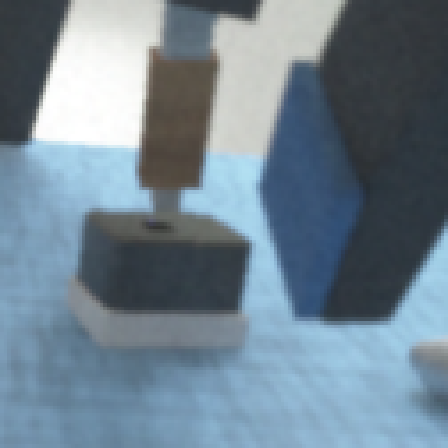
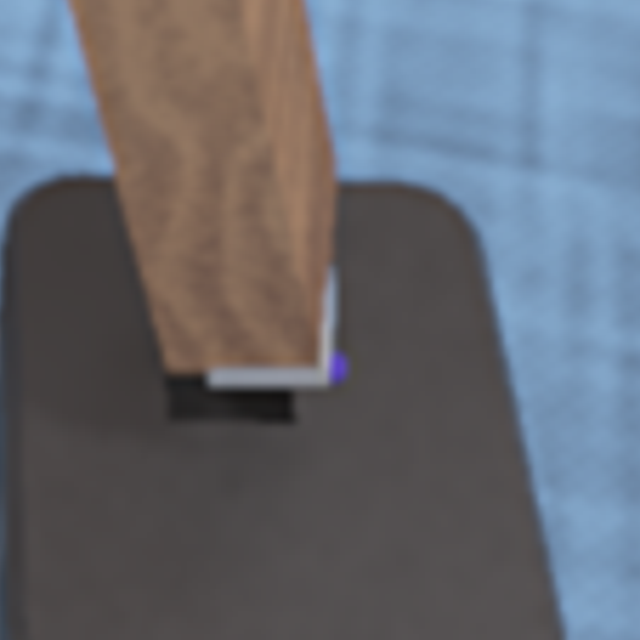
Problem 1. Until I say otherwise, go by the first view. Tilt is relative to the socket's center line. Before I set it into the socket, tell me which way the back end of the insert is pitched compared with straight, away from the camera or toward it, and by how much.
Toward the camera by 18°
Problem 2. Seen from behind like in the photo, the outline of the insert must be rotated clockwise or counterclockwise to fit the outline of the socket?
counterclockwise
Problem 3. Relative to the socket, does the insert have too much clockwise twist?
Yes.
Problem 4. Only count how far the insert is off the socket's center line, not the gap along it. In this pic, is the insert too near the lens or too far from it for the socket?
Too far
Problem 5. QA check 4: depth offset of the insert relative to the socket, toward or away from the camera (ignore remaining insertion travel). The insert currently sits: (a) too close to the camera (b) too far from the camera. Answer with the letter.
b
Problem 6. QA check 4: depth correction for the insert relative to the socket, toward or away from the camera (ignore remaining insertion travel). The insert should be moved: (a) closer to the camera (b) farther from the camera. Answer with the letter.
a
